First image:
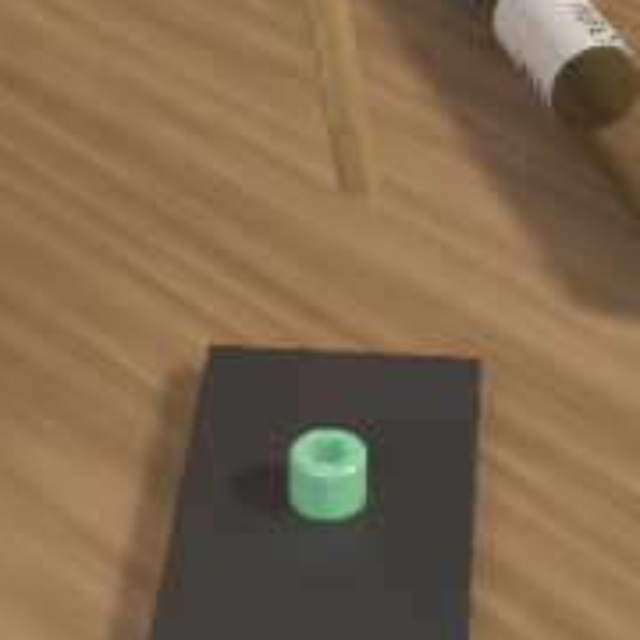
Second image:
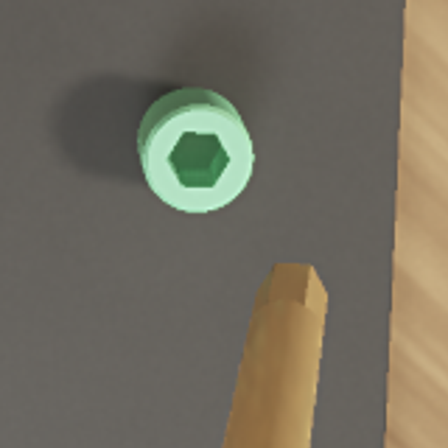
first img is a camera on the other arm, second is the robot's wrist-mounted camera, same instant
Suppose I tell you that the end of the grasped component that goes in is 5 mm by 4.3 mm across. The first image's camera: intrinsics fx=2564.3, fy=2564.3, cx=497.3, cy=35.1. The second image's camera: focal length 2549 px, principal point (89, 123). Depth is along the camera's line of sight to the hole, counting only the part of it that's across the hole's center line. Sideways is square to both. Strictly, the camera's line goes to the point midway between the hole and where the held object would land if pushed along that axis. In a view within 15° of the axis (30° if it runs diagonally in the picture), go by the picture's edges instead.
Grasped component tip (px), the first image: (360, 189)
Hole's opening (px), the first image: (328, 450)
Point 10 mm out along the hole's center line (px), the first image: (329, 385)
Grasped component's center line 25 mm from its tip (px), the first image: (325, 1)
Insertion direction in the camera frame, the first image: [-0.05, 0.88, 0.48]
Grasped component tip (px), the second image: (292, 291)
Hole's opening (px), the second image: (198, 159)
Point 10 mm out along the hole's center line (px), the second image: (209, 189)
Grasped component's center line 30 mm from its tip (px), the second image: (267, 439)
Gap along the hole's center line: 38 mm
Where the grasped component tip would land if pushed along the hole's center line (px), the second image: (235, 158)
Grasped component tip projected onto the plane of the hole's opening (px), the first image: (354, 451)
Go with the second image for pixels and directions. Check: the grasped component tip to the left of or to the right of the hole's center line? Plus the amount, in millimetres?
Right, 3 mm
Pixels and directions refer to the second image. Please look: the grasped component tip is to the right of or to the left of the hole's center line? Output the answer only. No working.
Right
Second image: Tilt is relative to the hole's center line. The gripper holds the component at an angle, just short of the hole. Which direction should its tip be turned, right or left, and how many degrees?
Left, 9 degrees
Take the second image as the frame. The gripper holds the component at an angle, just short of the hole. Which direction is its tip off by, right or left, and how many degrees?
Right, 9 degrees
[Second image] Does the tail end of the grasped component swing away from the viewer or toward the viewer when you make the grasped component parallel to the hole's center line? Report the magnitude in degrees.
Away, 4 degrees
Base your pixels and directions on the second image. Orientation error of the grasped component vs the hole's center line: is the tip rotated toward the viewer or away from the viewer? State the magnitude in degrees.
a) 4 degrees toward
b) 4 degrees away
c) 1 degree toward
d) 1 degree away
b
